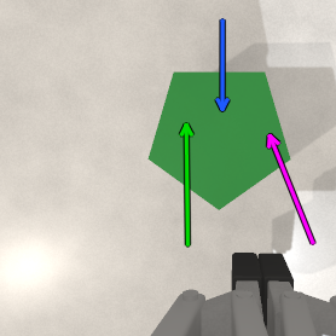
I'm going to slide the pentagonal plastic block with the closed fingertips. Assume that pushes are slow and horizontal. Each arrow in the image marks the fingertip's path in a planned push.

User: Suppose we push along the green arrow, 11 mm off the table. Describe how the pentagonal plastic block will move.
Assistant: It slides, and turns clockwise by about 30° (seen from above).
